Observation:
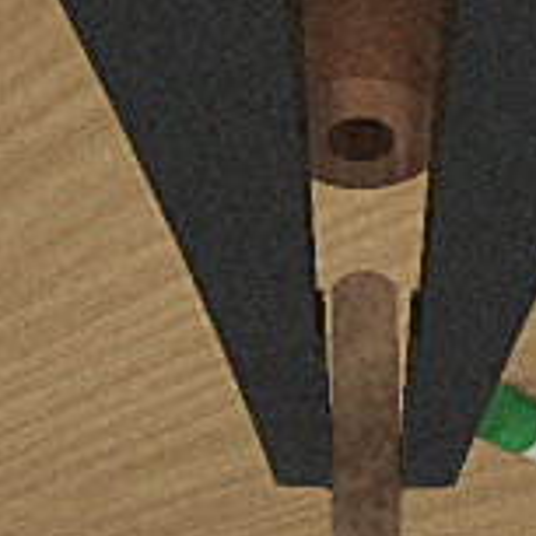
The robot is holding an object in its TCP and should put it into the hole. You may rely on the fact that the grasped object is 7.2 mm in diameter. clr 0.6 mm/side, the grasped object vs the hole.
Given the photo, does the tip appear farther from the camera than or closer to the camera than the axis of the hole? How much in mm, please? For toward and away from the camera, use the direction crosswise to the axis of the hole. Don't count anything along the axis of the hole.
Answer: closer, 5.5 mm

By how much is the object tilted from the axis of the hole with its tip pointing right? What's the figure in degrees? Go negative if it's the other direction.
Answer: -1

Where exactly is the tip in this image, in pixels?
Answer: (364, 285)

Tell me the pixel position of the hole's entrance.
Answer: (360, 140)

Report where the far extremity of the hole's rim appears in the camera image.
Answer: (360, 161)

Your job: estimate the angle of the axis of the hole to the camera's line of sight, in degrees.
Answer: 54°

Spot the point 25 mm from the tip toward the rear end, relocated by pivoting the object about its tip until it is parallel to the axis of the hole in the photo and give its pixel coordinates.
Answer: (361, 504)

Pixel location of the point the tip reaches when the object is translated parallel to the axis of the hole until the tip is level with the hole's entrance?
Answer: (366, 109)
